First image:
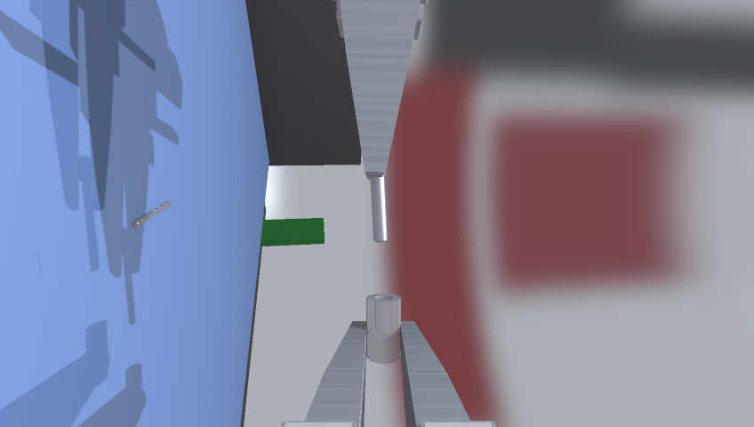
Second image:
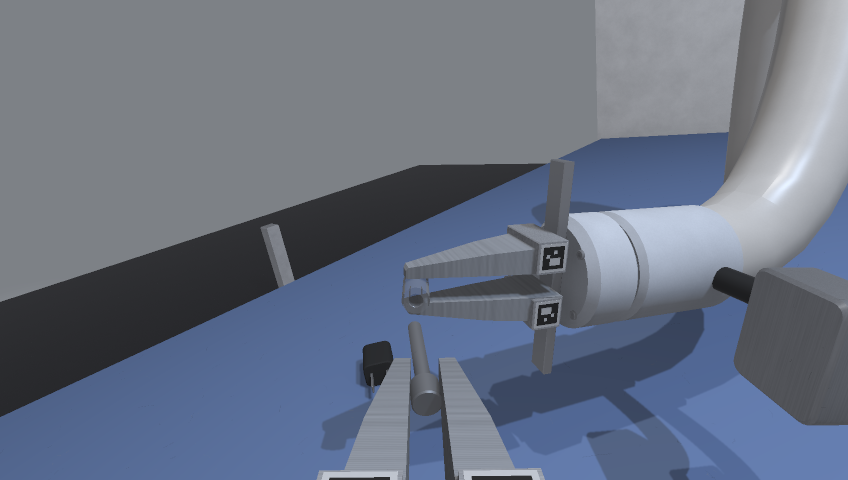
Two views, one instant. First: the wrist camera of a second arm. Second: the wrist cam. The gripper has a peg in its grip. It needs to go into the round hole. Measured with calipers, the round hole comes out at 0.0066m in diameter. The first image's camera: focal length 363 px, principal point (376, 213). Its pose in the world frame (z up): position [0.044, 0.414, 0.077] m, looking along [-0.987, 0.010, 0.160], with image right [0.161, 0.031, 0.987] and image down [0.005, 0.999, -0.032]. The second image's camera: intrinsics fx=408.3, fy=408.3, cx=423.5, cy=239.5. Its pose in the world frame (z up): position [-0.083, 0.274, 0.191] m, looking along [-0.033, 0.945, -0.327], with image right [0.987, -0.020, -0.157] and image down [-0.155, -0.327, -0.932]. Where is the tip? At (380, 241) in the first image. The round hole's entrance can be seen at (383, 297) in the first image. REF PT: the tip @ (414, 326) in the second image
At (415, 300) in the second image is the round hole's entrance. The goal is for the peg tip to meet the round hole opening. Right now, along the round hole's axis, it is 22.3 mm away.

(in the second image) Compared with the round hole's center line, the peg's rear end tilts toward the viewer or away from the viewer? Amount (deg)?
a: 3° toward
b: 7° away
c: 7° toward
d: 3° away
d
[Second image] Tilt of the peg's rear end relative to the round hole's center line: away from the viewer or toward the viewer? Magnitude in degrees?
3° away
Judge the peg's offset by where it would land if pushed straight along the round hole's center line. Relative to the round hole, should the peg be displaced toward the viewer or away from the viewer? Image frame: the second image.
Toward the viewer
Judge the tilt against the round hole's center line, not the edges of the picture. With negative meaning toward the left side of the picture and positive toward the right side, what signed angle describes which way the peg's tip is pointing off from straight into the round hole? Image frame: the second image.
-6°
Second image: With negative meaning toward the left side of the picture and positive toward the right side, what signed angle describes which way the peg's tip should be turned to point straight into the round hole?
+6°
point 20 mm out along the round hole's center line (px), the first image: (383, 247)
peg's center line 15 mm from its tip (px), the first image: (378, 203)
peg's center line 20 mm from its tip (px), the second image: (419, 354)
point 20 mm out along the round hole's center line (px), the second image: (415, 321)
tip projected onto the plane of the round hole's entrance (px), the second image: (414, 302)
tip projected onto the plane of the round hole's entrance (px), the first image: (380, 297)
